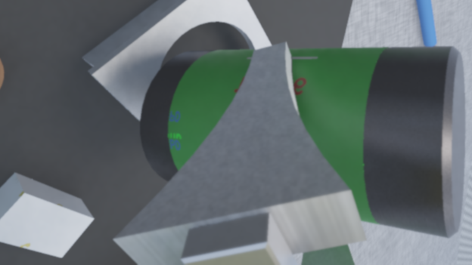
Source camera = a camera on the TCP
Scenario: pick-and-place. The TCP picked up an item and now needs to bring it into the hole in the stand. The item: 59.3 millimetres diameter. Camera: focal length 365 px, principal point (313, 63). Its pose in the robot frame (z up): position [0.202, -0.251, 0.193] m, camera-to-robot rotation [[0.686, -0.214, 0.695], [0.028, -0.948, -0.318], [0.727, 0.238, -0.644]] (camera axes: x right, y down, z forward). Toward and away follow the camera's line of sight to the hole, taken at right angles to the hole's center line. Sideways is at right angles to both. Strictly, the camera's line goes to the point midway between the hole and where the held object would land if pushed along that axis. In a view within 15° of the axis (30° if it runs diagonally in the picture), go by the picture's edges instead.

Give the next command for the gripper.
Tilt the item's rear end 19.2° down in the image and 7.9° toward the camera, pivoting on its leading end. Move the item 21.0 mm up in the image and 15.7 mm away from the camera. Then push it straight in.
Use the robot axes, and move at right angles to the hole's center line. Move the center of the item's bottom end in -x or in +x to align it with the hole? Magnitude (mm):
+x, 25.6 mm
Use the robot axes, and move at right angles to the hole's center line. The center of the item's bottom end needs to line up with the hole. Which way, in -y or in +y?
+y
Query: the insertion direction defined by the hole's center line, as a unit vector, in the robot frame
[0.00, 0.00, -1.00]
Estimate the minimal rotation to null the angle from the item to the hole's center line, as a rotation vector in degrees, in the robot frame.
[10, -18, 0]
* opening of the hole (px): (213, 77)
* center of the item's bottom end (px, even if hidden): (193, 115)
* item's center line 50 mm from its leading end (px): (289, 124)
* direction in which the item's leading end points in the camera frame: [-0.90, 0.00, 0.44]
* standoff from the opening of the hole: 23.9 mm
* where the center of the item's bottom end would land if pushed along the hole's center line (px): (168, 99)
